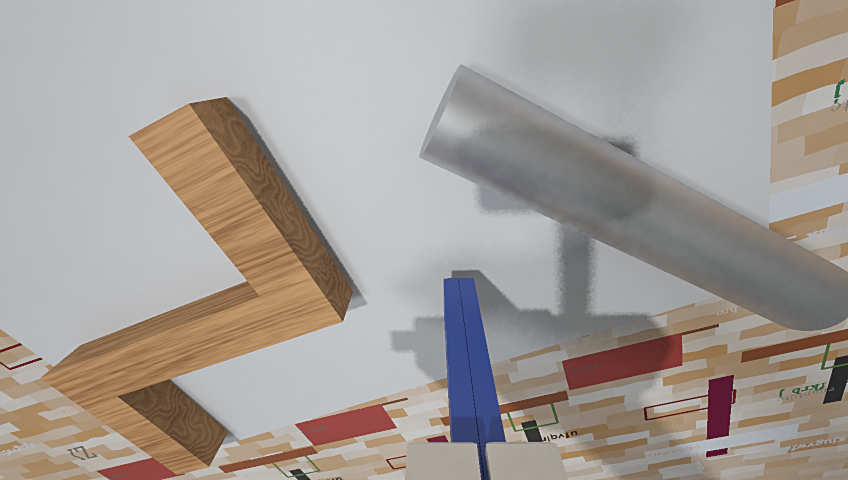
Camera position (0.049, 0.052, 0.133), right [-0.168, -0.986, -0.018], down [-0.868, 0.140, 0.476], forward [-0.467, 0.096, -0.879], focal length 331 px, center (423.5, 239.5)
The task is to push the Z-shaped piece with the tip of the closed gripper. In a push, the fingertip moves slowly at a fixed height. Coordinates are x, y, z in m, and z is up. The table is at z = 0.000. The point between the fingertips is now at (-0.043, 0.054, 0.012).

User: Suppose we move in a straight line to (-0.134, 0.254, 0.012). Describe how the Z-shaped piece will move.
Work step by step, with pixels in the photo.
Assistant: The push goes from (457, 290) to (163, 442).
In the photo, it goes mostly left.
The center of mass is at (195, 334).
The push's line passes below the center of mass.
Pushing left, below the center of mass, turns it clockwise.
Answer: It slides, and turns clockwise by about 10° (seen from above).

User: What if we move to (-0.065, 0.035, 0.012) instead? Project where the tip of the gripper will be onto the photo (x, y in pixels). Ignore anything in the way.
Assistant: (503, 321)

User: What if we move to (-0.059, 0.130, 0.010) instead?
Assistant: (311, 331)
